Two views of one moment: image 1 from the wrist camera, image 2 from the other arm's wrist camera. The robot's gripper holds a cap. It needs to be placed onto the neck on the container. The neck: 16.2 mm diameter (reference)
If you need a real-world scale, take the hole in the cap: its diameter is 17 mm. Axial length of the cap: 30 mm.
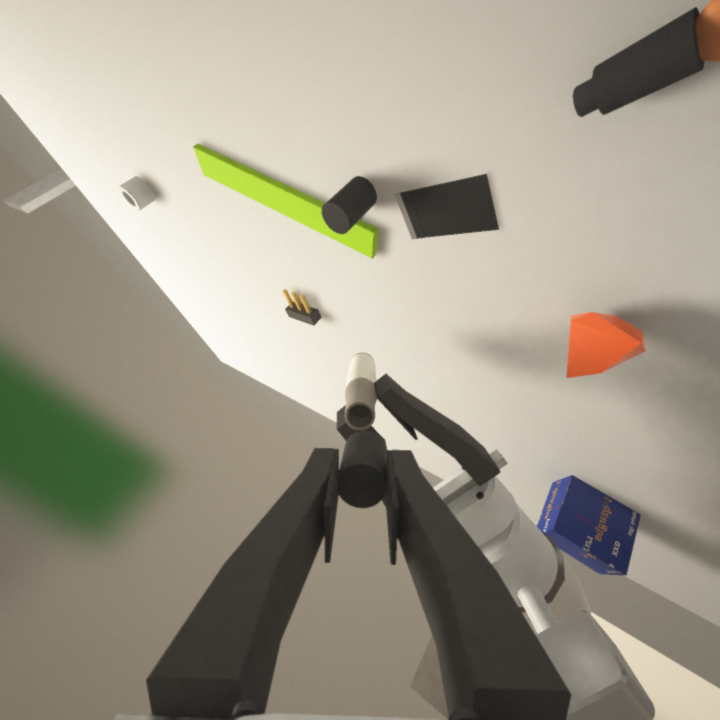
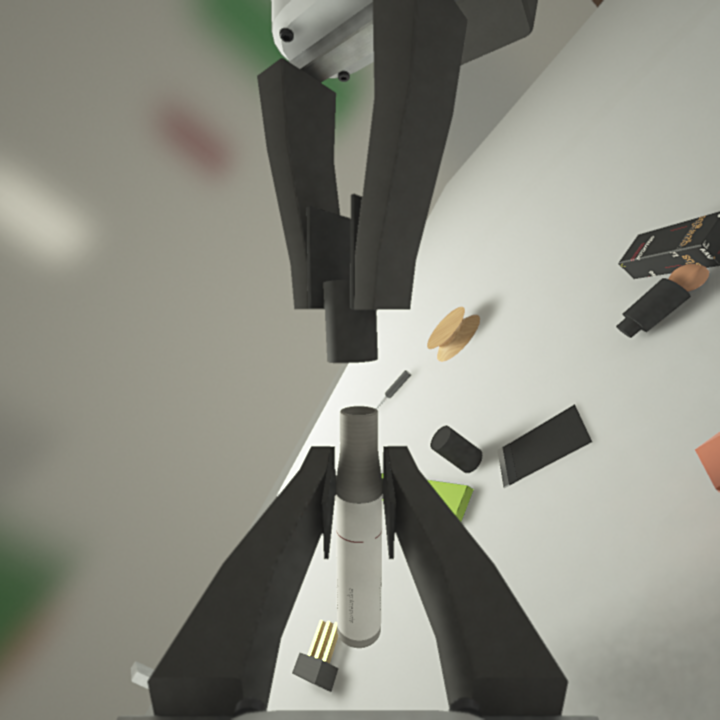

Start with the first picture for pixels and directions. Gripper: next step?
Swing the cap's back end 3° right, pivoting on its leading end. Move the cap 3.2 mm left and 7.2 mm to the near side. Then slide it straight on.
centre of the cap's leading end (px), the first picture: (365, 449)
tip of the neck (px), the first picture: (360, 416)
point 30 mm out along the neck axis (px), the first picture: (358, 443)
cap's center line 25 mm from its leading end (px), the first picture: (362, 479)
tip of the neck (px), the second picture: (359, 410)
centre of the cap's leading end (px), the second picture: (352, 360)
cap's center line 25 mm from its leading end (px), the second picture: (350, 294)
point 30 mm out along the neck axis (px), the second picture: (359, 338)
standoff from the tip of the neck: 22.0 mm
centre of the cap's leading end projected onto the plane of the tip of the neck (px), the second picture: (353, 415)
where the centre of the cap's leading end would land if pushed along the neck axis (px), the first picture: (365, 428)
